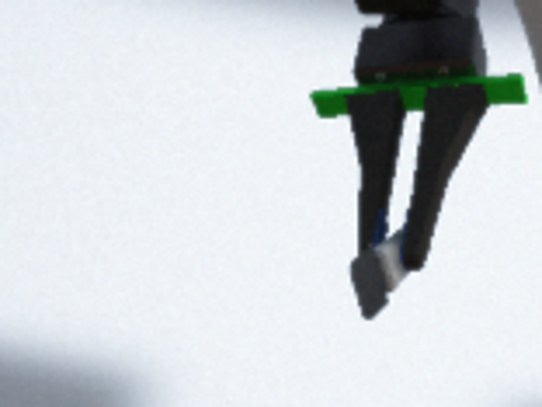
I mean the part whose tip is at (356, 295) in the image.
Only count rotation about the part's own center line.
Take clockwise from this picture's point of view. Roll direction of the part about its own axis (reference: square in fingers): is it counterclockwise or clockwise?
Counterclockwise
